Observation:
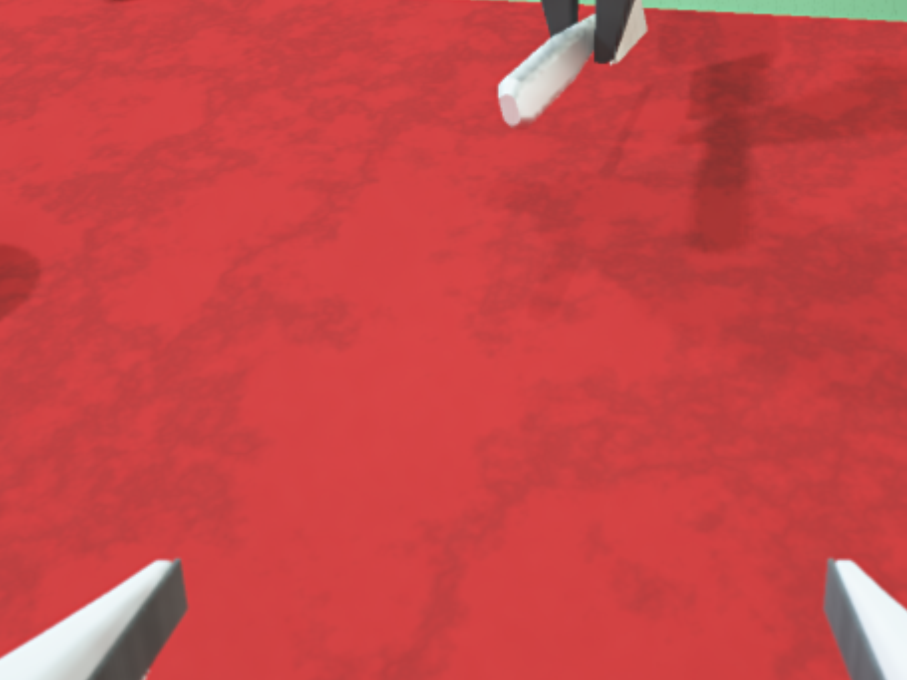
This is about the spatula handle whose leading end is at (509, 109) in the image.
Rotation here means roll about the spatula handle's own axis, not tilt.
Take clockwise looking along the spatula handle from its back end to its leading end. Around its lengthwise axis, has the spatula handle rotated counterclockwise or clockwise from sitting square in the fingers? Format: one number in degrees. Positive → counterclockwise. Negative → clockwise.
-15

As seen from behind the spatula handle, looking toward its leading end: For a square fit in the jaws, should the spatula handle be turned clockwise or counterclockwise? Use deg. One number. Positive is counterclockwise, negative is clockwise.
+15

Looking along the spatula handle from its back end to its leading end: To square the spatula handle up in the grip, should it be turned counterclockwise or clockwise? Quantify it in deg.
15 deg counterclockwise
